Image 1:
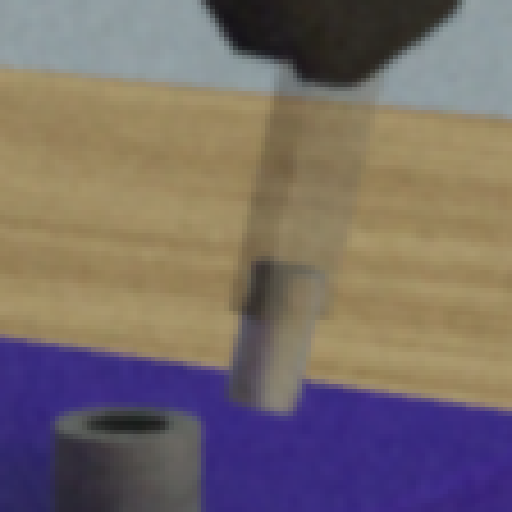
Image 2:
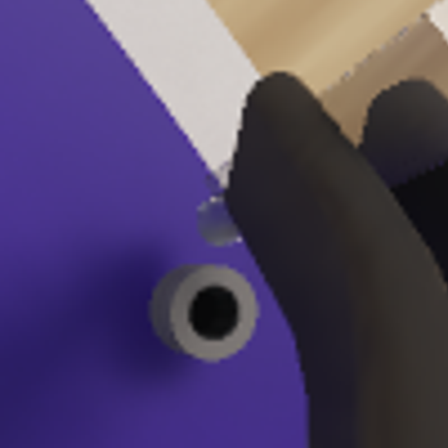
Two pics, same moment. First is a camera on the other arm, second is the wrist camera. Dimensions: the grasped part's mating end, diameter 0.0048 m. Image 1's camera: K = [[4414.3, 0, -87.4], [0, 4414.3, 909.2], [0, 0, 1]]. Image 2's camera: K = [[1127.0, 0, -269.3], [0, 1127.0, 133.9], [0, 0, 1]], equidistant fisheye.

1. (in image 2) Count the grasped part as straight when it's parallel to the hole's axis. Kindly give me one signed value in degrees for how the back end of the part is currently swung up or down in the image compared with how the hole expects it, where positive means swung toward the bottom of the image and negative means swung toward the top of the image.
-11.7°

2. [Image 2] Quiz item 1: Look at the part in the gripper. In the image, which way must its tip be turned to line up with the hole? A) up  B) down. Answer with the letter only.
A

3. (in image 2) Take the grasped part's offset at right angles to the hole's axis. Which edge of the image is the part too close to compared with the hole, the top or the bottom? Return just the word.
top
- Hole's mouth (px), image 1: (127, 423)
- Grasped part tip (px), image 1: (259, 403)
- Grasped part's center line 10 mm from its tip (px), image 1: (293, 250)
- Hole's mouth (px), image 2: (214, 313)
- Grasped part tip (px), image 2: (217, 222)
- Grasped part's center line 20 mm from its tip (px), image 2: (302, 171)
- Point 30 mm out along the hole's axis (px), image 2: (351, 340)
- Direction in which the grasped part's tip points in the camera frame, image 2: [0.04, 0.28, 0.96]
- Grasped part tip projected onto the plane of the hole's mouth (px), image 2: (215, 222)
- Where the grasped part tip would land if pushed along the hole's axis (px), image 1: (259, 412)
